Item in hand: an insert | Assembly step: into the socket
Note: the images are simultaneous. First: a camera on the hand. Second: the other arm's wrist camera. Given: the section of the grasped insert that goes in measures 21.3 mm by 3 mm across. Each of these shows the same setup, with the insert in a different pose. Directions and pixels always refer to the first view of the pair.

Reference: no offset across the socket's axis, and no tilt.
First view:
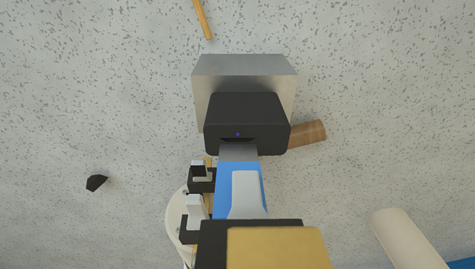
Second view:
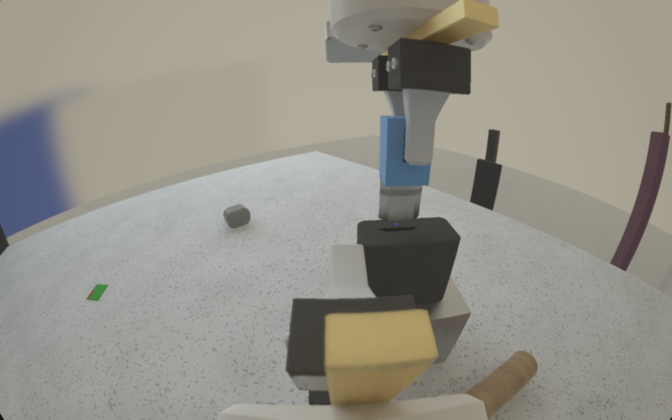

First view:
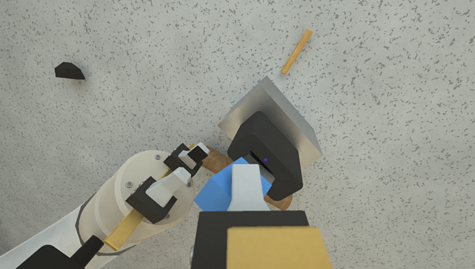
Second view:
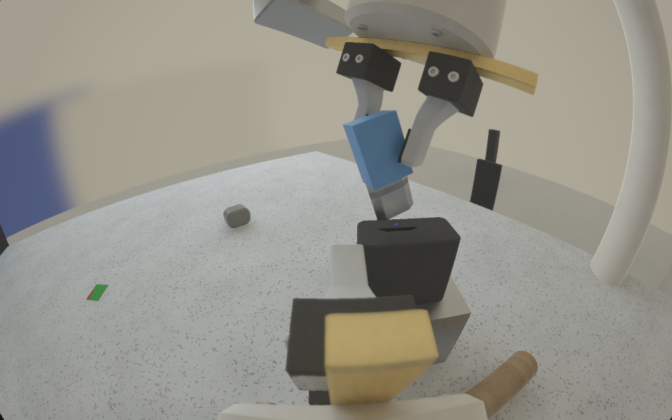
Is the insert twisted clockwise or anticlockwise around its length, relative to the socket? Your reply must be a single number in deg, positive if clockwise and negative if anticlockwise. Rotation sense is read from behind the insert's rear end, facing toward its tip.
-13
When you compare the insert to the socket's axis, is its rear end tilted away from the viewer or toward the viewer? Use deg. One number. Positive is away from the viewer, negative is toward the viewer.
-11

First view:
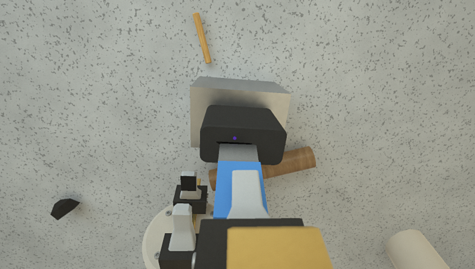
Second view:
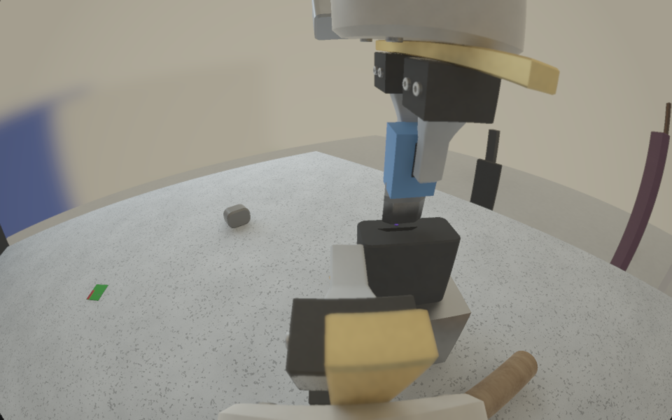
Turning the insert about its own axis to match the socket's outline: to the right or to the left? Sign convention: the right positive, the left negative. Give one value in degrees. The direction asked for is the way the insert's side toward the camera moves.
2
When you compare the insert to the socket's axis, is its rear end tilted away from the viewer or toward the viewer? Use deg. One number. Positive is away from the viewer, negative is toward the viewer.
12
